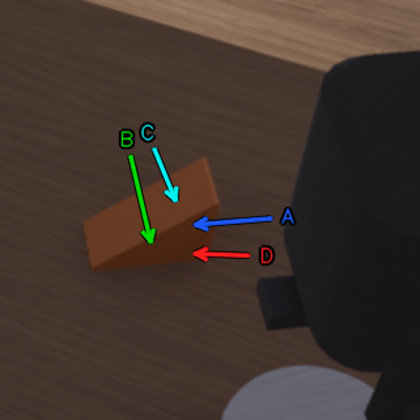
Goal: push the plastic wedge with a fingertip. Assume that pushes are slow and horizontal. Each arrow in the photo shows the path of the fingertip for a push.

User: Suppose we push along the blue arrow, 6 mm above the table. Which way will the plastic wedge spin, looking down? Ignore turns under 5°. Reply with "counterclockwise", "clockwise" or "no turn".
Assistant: no turn
